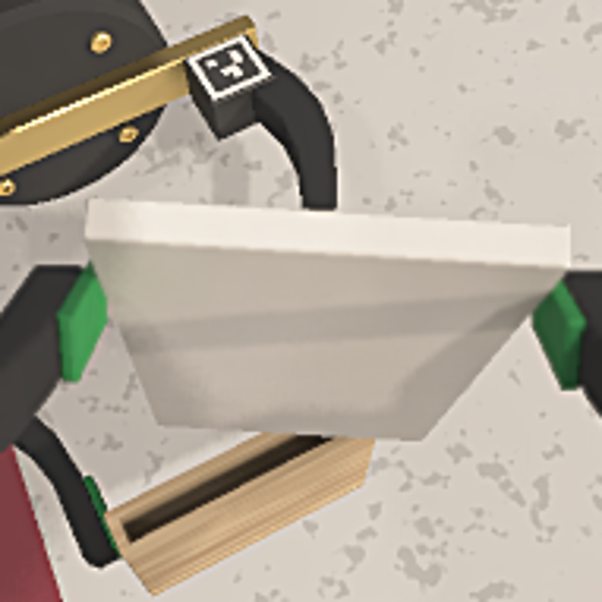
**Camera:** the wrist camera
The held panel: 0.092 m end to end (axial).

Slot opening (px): (244, 469)
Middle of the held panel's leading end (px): (290, 422)
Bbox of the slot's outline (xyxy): [117, 398, 365, 544]
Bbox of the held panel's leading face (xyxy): [157, 402, 421, 441]
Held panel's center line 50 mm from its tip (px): (304, 347)
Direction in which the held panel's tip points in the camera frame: [-0.02, 0.36, 0.93]
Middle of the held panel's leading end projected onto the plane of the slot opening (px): (290, 431)

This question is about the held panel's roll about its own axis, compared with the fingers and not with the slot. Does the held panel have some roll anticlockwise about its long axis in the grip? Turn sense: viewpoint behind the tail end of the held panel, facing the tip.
No

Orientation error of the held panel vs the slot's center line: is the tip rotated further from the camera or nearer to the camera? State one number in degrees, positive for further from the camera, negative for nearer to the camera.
6

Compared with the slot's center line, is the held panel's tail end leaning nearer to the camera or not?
Yes

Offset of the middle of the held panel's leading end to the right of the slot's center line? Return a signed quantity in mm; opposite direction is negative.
8.4

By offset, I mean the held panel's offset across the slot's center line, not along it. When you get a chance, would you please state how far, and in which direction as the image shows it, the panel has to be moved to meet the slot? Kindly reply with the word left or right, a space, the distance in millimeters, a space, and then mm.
left 8.4 mm

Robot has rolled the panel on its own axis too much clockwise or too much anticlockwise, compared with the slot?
clockwise

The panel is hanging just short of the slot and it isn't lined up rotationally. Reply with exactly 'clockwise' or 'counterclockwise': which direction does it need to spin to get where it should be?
counterclockwise

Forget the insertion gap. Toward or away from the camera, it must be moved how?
Toward the camera

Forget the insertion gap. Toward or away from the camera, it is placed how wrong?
Too far away from the camera

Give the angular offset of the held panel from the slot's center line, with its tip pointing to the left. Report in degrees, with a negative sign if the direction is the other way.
2

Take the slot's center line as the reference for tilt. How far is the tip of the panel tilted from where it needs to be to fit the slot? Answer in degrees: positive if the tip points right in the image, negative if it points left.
-2°
